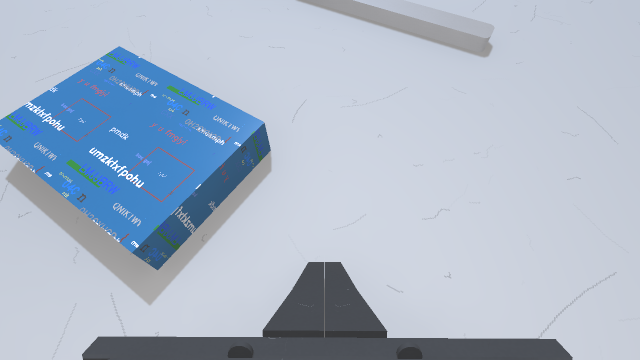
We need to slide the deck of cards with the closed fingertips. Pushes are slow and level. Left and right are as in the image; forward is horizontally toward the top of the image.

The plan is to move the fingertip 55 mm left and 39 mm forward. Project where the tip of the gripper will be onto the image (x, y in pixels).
(193, 177)

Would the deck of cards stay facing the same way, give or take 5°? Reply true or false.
true

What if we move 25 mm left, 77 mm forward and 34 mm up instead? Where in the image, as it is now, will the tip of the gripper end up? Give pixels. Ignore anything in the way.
(260, 49)

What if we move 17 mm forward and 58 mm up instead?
(323, 117)

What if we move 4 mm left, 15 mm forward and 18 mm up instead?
(313, 207)
